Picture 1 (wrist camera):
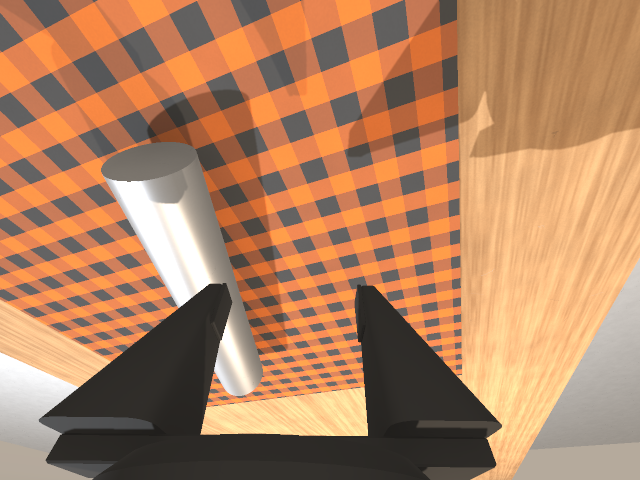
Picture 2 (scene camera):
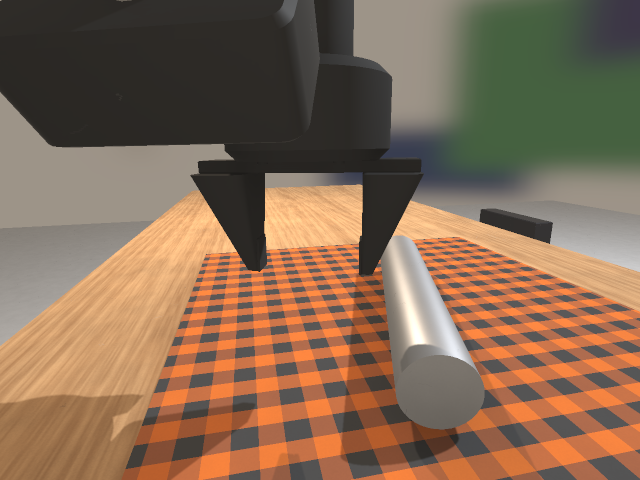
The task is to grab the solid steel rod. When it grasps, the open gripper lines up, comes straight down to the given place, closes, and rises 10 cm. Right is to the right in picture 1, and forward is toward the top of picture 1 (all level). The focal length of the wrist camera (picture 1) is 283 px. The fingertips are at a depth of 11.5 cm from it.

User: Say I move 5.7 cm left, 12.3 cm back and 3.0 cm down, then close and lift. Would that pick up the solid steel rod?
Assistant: No.

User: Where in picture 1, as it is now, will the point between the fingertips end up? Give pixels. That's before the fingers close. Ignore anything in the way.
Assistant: (232, 360)
